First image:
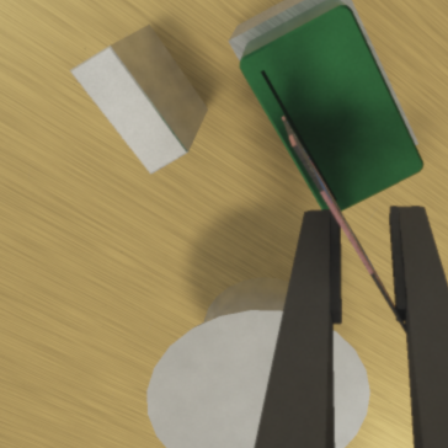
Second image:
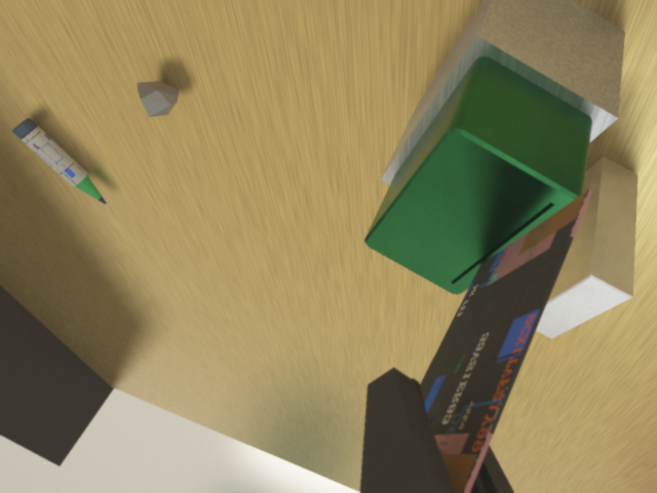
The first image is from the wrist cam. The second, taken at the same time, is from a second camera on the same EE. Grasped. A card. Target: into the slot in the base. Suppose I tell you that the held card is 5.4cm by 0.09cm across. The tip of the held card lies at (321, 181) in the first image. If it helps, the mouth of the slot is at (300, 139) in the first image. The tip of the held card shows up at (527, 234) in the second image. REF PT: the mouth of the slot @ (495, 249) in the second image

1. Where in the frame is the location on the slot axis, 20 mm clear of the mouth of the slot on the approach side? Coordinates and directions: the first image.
(302, 157)

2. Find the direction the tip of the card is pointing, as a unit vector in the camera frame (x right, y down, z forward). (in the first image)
[-0.16, -0.23, 0.96]

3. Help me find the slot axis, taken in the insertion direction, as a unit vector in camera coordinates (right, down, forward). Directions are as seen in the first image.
[-0.13, -0.41, 0.90]

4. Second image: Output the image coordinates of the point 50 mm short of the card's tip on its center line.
(457, 381)

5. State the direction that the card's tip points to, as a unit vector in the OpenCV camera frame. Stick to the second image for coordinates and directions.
[0.52, -0.74, 0.43]

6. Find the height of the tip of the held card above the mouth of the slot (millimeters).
4.0 mm

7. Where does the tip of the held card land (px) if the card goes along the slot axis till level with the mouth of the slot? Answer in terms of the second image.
(529, 224)

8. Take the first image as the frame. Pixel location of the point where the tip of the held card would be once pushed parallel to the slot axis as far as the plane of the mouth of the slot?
(321, 177)

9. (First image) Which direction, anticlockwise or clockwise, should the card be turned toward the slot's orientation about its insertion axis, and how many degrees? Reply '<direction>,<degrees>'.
clockwise,2

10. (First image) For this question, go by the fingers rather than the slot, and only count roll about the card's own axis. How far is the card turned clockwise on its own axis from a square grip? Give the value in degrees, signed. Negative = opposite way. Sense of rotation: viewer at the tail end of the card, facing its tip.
-27

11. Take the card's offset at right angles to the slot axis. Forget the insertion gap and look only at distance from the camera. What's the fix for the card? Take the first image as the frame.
Move it toward the camera.

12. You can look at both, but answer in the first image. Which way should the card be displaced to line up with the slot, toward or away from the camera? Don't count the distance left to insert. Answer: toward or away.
toward

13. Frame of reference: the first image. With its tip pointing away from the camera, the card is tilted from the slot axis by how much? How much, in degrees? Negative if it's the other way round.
10

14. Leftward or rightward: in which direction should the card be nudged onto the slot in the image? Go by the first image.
Leftward

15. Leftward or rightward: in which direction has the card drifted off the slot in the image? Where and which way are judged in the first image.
Rightward
